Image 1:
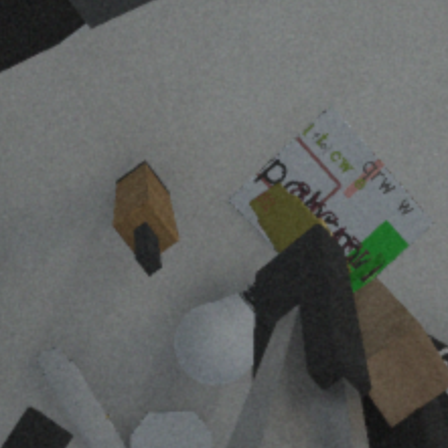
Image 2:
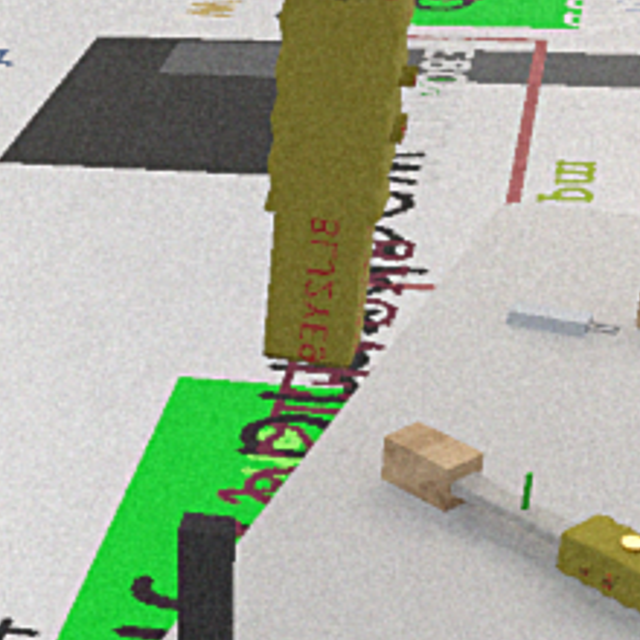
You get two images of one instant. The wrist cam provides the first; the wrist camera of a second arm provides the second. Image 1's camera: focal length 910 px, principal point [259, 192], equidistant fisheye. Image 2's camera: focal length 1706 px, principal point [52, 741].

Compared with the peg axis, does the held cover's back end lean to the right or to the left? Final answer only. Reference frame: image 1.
Right

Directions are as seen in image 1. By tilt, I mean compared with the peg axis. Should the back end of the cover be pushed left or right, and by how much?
Left, 2°

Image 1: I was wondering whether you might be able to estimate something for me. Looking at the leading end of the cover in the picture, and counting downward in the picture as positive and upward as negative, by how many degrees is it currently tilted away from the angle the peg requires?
-3°

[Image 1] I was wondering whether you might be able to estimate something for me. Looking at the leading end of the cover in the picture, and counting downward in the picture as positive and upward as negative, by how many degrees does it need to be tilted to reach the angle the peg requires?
+3°

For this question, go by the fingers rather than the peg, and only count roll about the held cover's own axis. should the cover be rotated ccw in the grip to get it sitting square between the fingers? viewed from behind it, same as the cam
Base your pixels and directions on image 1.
yes

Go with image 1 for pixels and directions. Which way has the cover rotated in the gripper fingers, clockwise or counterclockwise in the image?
Clockwise

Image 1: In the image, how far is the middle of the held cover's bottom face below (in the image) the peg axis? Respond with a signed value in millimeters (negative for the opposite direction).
-11.6

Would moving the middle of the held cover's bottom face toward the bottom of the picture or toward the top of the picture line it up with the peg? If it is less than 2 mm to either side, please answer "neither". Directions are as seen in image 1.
Down

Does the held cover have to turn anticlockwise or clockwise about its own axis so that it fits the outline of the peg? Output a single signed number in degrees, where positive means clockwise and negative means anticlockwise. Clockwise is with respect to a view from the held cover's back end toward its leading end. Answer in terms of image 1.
-2

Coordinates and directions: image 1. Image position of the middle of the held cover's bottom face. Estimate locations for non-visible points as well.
[275, 209]

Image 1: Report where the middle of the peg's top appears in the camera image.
[148, 262]

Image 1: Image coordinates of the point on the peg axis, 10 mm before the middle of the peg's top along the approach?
[149, 275]

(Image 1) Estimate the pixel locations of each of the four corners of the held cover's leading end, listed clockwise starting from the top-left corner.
[247, 202], [279, 181], [303, 217], [272, 238]

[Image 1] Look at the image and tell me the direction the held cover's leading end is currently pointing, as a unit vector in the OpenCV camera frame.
[-0.17, -0.22, 0.96]

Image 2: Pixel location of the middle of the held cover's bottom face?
[311, 349]

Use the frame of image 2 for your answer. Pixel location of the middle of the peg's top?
[206, 523]

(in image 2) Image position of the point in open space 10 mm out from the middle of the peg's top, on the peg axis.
[206, 430]

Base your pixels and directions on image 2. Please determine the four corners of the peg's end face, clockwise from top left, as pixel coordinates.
[184, 511], [235, 516], [228, 534], [176, 529]

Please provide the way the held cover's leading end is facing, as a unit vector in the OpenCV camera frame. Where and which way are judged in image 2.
[0.00, 0.77, 0.64]

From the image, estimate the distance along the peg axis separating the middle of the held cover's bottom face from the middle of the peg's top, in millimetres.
5.2

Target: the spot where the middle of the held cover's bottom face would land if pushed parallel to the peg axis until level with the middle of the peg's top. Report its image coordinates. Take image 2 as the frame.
[309, 393]

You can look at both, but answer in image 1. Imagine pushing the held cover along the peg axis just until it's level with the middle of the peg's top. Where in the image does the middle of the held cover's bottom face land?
[271, 204]
